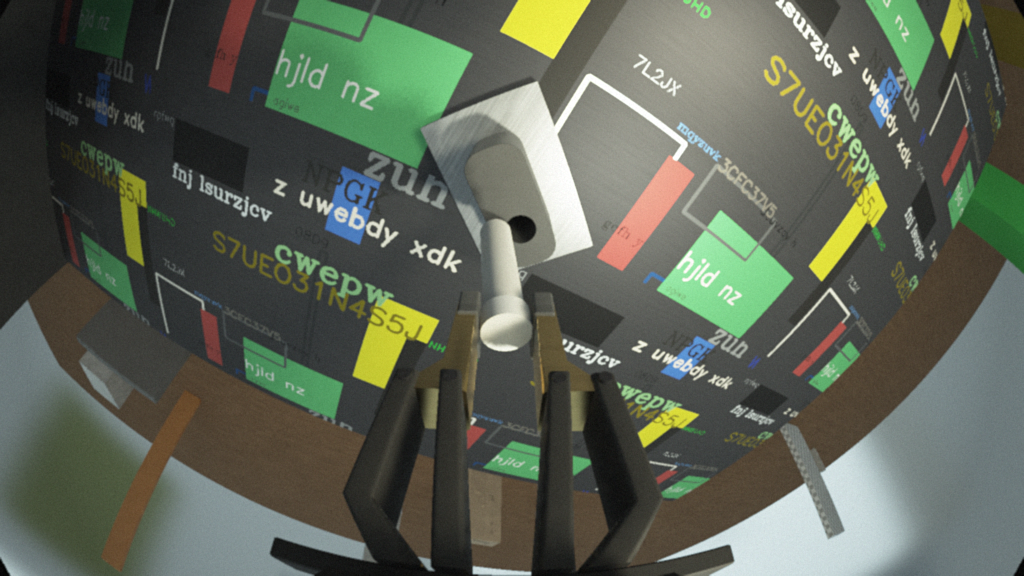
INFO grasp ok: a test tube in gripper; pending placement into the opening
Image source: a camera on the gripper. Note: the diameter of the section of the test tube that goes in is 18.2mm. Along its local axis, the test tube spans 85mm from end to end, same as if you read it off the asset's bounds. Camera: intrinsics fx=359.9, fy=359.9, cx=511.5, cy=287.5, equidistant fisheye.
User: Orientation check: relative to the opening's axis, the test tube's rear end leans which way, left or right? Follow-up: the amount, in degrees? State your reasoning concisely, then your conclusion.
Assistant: Tip at (495, 231)
50 mm back along its center line: (500, 282)
If it were straight, that would be at (491, 277)
The difference has a component of 9.7 px right
At about 2.08 px/mm, that's 9.7 / 2.08 = 4.7 mm
Its rear end leans asin(4.7 / 50) = 5° that way, so its tip points left
Answer: Right, 5°

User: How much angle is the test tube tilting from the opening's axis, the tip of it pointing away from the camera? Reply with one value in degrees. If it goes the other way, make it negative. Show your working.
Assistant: Tip at (495, 231)
50 mm back along its center line: (500, 282)
If it were straight, that would be at (491, 277)
The difference has a component of 5.3 px farther from the camera
At about 1.74 px/mm, that's 5.3 / 1.74 = 3.0 mm
Its rear end leans asin(3.0 / 50) = 3° that way, so its tip points closer to the camera
Answer: -3

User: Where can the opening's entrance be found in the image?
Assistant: (520, 229)

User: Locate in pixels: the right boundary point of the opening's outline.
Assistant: (536, 229)

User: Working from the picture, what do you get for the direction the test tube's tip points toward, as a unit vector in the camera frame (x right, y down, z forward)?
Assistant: [-0.09, -0.61, 0.78]

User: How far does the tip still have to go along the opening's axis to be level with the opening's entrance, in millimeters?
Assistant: 2.9 mm

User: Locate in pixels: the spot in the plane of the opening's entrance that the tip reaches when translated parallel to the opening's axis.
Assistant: (495, 229)
